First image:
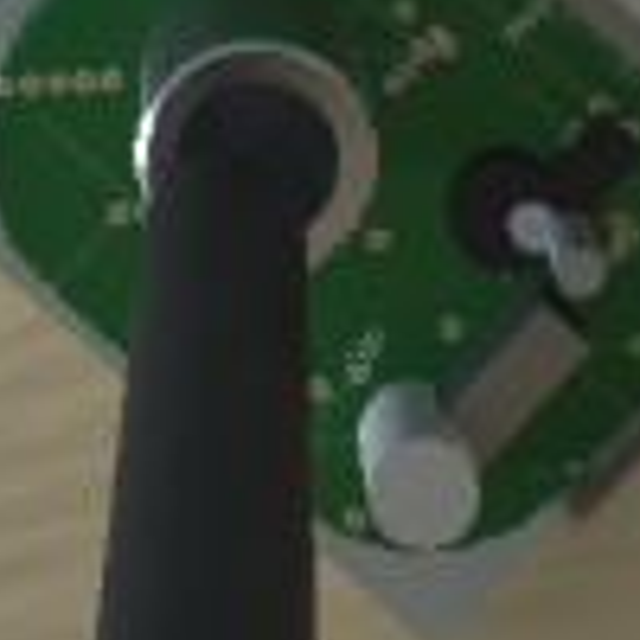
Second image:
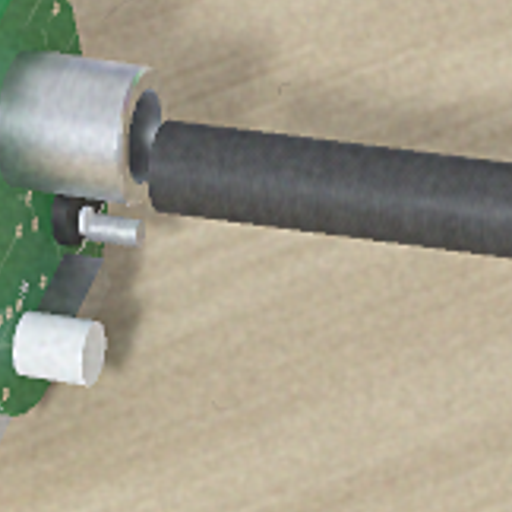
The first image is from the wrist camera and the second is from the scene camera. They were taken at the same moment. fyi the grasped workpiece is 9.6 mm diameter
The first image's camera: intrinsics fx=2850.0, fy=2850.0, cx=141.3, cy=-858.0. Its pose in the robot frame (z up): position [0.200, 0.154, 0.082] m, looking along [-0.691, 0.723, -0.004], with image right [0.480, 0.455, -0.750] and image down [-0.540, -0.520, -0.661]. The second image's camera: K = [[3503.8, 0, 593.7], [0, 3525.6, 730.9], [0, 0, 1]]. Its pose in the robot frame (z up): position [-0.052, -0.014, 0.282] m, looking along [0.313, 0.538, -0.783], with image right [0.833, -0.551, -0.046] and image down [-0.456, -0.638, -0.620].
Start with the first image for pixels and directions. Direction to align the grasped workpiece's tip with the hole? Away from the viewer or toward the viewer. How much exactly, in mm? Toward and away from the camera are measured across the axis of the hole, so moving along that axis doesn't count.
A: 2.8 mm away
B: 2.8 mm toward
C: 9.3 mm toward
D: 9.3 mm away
B

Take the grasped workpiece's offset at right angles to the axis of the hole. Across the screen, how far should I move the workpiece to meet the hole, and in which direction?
2.2 mm to the right

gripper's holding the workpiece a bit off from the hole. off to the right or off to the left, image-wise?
to the left

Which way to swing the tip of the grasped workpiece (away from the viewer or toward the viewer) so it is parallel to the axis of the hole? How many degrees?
Toward, 1°

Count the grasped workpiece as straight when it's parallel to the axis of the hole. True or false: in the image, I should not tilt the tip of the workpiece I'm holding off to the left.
False

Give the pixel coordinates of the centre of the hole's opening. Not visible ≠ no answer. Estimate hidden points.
(257, 162)

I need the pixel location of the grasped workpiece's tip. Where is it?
(224, 233)

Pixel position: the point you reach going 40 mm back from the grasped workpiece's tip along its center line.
(209, 581)

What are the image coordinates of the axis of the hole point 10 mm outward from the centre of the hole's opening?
(261, 230)

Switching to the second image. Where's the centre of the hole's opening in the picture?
(144, 136)

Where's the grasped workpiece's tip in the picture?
(164, 166)

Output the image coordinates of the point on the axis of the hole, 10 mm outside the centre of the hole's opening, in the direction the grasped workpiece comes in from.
(235, 149)

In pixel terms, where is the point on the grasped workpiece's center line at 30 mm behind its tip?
(439, 201)

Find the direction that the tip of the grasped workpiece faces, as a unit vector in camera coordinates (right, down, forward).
[-0.96, -0.15, 0.22]

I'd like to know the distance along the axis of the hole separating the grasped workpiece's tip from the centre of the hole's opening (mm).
3.4 mm

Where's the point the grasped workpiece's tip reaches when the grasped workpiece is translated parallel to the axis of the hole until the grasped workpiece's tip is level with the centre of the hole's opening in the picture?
(134, 161)

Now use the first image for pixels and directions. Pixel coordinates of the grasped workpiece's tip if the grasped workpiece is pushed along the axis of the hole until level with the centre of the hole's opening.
(223, 210)
